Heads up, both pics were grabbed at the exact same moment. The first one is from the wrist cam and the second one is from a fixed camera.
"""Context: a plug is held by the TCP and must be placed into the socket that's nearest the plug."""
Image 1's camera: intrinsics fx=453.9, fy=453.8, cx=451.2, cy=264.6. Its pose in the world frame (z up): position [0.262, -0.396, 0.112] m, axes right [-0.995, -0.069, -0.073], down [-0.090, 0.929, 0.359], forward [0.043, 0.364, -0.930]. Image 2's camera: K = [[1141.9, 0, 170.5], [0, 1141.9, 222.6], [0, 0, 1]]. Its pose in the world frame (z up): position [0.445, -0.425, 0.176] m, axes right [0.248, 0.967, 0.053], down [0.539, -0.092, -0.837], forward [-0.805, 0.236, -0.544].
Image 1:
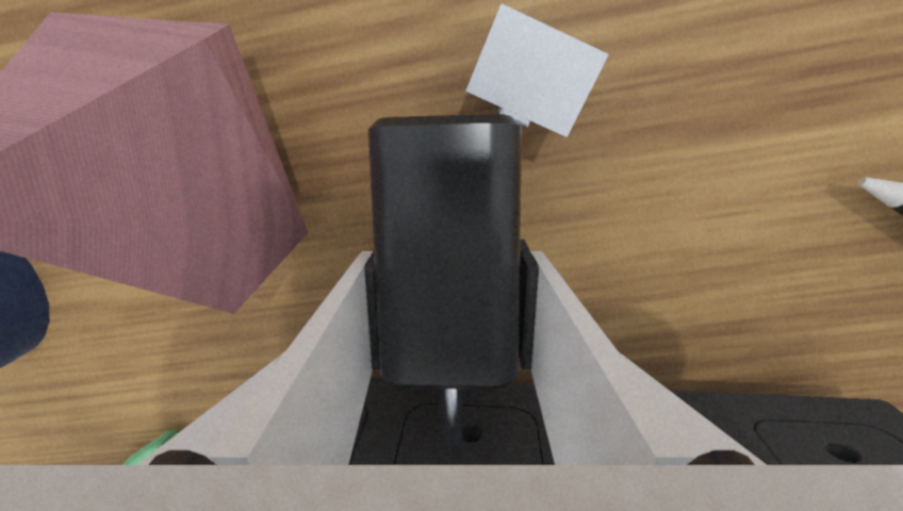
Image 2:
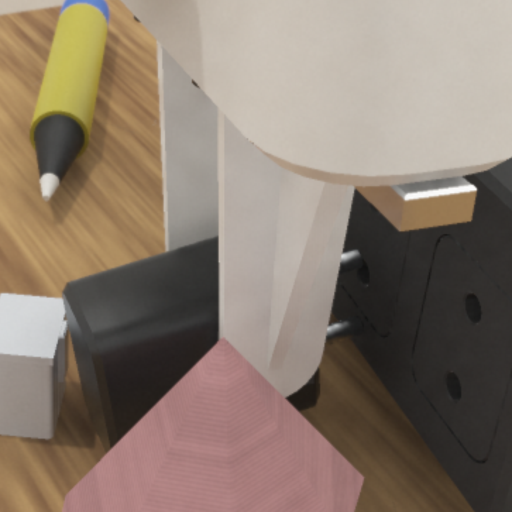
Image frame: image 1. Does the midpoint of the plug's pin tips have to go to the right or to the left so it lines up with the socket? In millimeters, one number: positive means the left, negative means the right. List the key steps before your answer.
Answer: Leading end at [454, 417], socket at [468, 465]
Gap along the axis ≈ 2.0 mm
Pushed straight in, it lands at [454, 424]
Its miss has a component of 13.8 px to the left
Scale that way ≈ 4.69 px/mm
Offset = 13.8 / 4.69 = 2.9 mm
Answer: -2.9
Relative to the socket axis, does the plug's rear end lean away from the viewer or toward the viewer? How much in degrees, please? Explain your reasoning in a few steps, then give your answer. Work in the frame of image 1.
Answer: If it were straight, the plug would be seen about 50° from end-on
It's seen about 60° from end-on
Its rear end leans 60 - 50 = 10° away from the viewer, so its leading end points toward the viewer
Answer: 10° away
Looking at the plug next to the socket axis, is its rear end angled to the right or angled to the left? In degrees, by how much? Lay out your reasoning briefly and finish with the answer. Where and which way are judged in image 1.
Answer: Leading end at [454, 417]
50 mm back along its center line: [451, 191]
If it were straight, that would be at [455, 197]
The difference has a component of 5.4 px to the left
At about 5.17 px/mm, that's 5.4 / 5.17 = 1.0 mm
Its rear end leans asin(1.0 / 50) = 1° that way, so its leading end points to the right
Answer: 1° left
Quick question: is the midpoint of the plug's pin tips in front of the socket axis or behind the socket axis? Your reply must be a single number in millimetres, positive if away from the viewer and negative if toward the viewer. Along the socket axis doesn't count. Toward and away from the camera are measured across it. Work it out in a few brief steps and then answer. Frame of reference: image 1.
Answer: Image 1: leading end at [454, 417], socket at [468, 465]
Image 2: leading end at [360, 291], socket at [369, 237]
Let g be the gap along the axis, d the offset away from image 1's camera, and s the offset to the right in image 1
s ≈ -2.9 mm
In image 1 it looks 9.7 mm out along the axis: 0.71 g + 0.71 d + 0.01 s = 9.7
In image 2 it looks 11.4 mm across the axis (down is positive): 0.83 d - 0.56 s = 11.4
Solving: g = 1.9 mm, d = 11.8 mm
Answer: +11.8
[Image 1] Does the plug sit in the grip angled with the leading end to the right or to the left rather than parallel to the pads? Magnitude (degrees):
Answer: 1° right
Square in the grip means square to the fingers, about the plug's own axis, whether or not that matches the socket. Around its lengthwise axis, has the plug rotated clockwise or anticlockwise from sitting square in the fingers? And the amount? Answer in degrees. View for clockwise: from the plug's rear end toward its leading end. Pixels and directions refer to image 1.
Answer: 4° clockwise
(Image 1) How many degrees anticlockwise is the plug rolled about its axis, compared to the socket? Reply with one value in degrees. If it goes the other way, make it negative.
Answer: 0
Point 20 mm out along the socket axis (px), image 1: [469, 381]
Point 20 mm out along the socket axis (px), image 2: [284, 249]
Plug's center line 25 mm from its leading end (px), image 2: [255, 325]
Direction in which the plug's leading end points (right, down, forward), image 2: [0.93, -0.28, 0.22]
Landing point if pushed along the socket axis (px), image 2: [368, 289]
